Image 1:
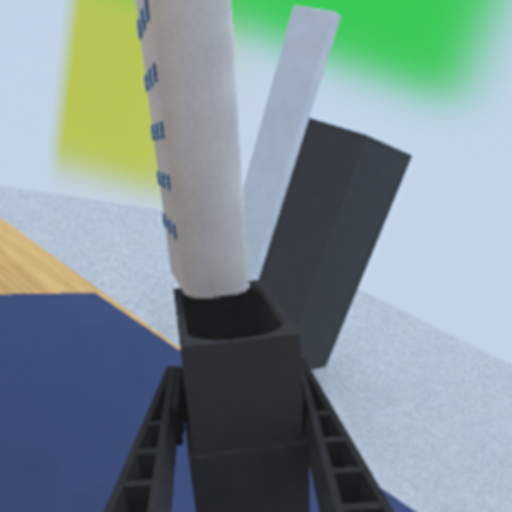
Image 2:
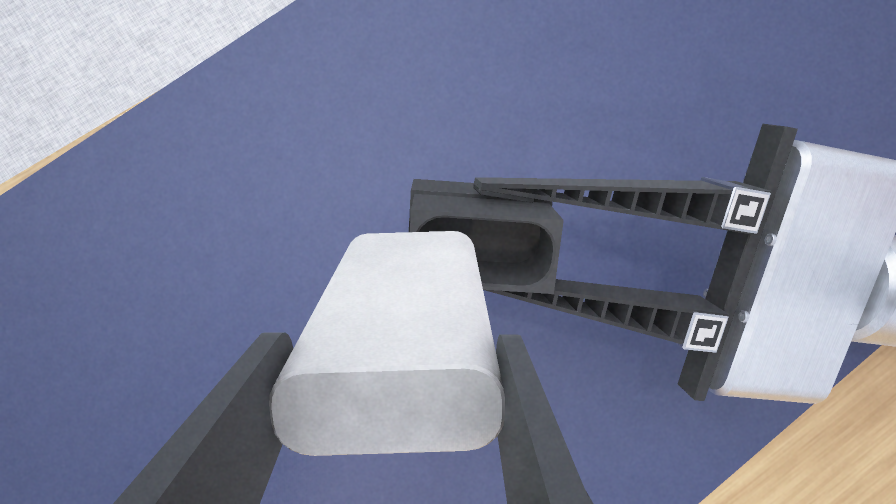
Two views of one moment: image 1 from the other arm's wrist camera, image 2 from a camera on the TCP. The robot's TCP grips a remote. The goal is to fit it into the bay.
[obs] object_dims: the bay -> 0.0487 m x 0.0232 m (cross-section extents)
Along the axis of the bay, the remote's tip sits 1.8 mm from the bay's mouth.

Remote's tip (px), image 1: (207, 279)
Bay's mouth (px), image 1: (226, 307)
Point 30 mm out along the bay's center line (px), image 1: (216, 186)
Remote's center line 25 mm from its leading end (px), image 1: (198, 192)
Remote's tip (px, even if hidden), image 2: (411, 257)
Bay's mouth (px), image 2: (484, 252)
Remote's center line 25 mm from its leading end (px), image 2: (407, 282)
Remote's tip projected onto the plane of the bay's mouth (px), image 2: (411, 256)
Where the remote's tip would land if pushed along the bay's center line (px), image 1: (207, 285)

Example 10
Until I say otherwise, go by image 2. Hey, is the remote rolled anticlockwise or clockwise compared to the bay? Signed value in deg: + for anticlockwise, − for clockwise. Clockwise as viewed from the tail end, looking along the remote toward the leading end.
6

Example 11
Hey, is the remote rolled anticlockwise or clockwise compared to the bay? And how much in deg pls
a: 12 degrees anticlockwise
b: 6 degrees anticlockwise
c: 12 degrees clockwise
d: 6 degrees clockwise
b

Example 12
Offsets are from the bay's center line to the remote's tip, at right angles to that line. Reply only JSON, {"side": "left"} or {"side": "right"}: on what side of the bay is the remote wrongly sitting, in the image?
{"side": "left"}

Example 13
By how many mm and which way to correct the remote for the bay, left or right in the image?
25 mm right

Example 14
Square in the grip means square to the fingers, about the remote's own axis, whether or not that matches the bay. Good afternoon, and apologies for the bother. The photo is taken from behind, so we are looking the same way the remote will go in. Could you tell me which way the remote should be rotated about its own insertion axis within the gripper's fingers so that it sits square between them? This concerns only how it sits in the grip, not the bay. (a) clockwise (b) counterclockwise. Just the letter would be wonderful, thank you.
a

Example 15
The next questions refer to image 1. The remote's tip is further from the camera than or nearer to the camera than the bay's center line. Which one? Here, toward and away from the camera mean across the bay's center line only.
Further

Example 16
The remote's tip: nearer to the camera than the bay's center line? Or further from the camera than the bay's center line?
Further
